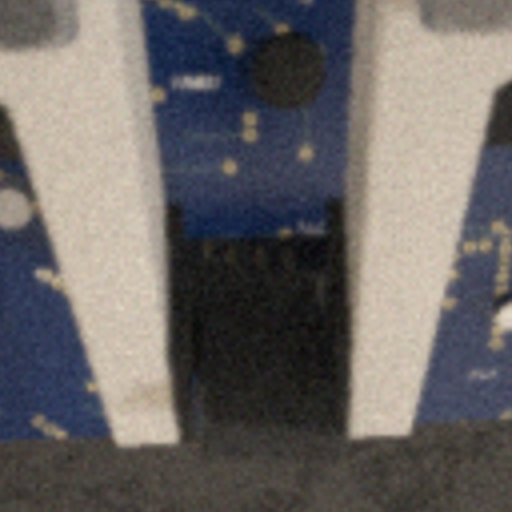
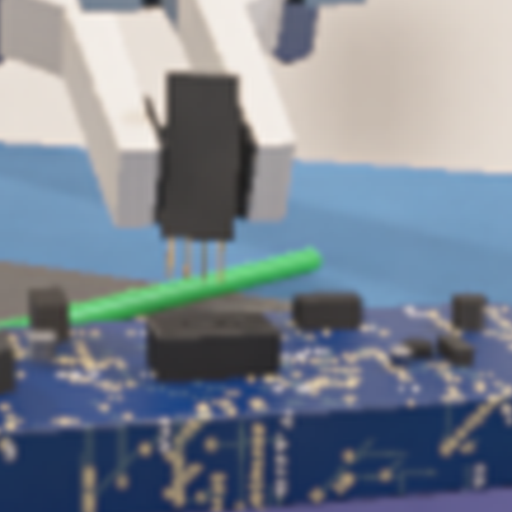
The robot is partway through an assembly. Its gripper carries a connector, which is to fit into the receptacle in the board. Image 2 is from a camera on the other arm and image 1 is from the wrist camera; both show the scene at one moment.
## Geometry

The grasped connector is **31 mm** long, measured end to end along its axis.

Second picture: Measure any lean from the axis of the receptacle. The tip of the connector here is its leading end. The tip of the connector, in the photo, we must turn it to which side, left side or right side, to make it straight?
right
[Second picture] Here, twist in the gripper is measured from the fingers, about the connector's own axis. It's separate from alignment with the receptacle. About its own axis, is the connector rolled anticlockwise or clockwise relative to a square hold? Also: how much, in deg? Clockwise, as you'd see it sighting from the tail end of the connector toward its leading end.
Clockwise, 10°
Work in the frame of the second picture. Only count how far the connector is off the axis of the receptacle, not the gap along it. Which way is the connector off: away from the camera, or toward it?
away
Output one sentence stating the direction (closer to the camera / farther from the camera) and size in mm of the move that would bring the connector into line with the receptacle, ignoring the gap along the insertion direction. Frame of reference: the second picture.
Move it 9.7 mm closer to the camera.
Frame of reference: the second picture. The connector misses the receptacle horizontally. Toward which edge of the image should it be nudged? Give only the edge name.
right
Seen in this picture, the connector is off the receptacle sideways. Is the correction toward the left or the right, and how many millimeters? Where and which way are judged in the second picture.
Toward the right, 2.7 mm
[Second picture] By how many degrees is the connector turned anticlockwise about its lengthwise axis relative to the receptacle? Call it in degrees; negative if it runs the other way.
-10
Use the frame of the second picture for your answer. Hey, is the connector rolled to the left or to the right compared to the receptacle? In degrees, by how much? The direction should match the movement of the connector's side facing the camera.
Left, 10°
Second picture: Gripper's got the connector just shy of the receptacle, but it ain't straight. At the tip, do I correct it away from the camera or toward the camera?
Away
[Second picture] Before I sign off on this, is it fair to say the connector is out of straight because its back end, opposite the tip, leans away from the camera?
Yes
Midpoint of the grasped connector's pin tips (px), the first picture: (247, 250)
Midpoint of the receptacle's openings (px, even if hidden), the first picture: (253, 319)
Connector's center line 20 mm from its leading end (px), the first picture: (262, 367)
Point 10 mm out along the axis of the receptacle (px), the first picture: (256, 377)
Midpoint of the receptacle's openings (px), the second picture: (212, 322)
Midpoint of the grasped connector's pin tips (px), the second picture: (194, 279)
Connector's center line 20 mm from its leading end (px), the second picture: (200, 148)
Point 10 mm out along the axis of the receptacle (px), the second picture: (213, 255)
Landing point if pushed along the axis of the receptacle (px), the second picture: (194, 304)
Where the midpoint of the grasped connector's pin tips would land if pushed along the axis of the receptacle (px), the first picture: (246, 228)
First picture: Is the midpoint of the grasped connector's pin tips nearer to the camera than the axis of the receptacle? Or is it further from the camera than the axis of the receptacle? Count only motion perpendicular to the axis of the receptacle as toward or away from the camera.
Nearer
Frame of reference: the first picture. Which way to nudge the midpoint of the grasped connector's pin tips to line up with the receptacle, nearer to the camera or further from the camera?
Further
